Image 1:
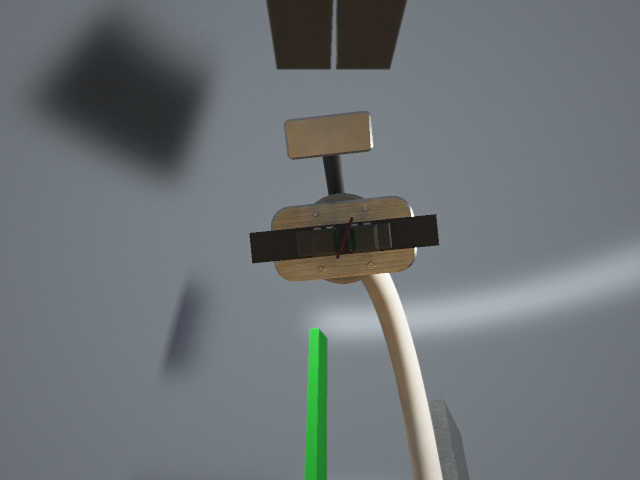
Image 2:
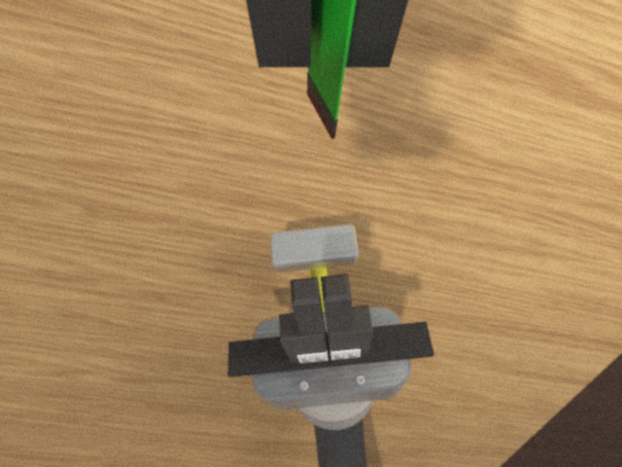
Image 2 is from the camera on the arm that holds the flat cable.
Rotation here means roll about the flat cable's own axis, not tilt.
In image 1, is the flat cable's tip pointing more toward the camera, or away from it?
Toward
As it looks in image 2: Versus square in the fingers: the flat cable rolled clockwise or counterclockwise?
Counterclockwise
